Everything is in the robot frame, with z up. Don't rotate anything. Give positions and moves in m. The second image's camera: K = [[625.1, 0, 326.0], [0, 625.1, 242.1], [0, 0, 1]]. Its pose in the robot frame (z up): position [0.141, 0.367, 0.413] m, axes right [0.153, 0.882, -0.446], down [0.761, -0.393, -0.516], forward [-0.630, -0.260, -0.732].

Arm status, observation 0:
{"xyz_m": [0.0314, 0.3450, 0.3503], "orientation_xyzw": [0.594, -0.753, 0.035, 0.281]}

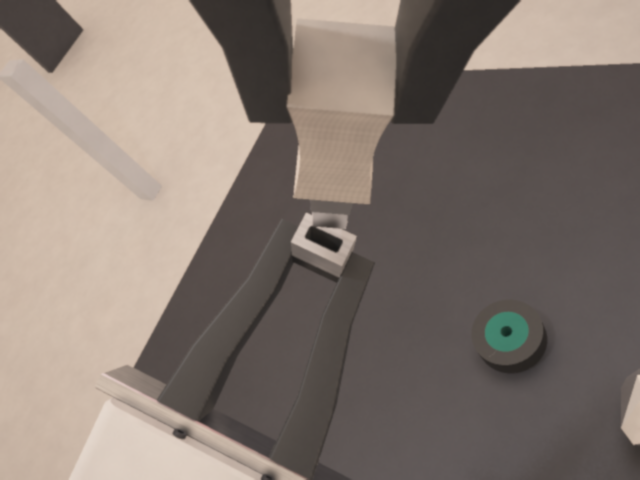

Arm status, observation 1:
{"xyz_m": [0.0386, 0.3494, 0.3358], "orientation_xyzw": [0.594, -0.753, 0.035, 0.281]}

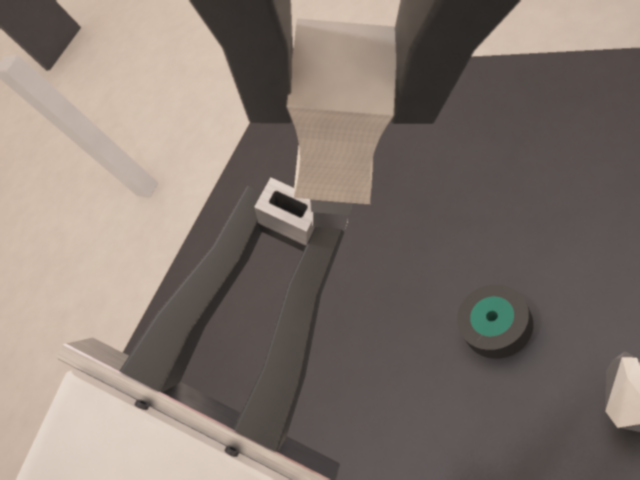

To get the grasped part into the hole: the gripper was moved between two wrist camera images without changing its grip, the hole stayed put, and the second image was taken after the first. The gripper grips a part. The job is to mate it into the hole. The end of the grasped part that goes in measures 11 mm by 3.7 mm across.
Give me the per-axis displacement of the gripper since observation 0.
[0.0072, 0.0044, -0.0145]
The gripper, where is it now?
[0.0386, 0.3494, 0.3358]
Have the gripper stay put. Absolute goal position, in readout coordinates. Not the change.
[0.0386, 0.3494, 0.3358]
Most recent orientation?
[0.594, -0.753, 0.035, 0.281]
